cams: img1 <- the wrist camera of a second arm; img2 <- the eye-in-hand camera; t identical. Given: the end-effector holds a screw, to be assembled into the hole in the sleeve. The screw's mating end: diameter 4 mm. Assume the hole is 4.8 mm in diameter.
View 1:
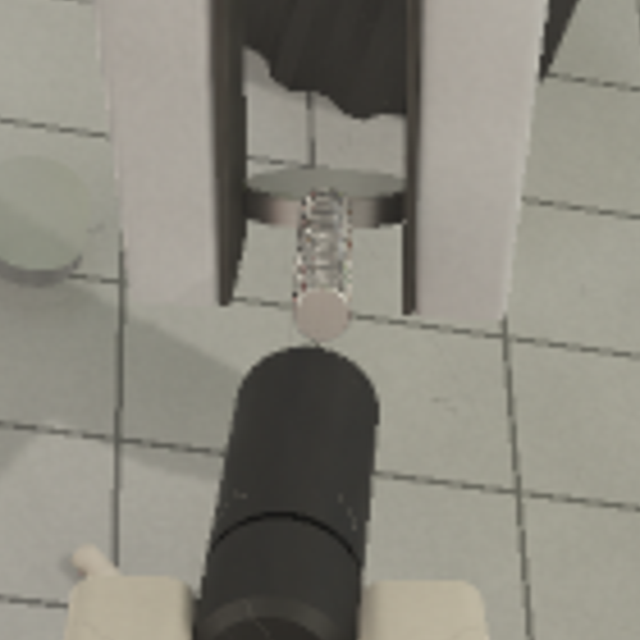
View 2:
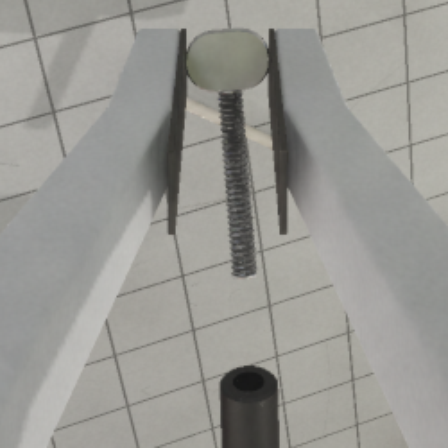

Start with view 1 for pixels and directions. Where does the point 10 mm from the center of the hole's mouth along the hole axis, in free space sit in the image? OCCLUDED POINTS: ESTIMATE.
(318, 333)
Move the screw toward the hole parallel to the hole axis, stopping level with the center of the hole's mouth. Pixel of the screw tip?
(306, 428)
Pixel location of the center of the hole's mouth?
(307, 407)
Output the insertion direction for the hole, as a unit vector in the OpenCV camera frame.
[-0.07, 0.46, -0.89]
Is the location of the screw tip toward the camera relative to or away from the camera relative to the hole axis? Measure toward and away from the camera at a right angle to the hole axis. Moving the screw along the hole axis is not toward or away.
Away
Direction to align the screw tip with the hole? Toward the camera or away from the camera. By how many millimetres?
Toward, 1.5 mm
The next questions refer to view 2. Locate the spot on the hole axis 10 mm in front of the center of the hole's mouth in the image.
(246, 317)
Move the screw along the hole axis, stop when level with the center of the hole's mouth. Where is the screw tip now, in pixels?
(247, 375)
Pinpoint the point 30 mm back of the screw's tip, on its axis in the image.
(228, 70)
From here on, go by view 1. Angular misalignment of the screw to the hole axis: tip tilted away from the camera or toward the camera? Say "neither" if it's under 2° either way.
Toward
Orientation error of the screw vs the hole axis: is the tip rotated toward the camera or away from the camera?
Toward
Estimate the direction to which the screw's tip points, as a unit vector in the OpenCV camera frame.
[-0.02, 0.30, -0.95]
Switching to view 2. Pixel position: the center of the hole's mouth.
(248, 381)
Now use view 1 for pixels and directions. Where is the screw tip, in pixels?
(322, 314)
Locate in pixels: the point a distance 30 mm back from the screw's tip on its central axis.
(326, 203)
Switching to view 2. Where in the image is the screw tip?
(244, 275)
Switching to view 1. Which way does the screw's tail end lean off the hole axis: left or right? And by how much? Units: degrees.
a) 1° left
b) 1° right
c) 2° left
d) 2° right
c
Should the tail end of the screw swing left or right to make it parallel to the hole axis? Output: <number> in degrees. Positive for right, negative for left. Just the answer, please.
2
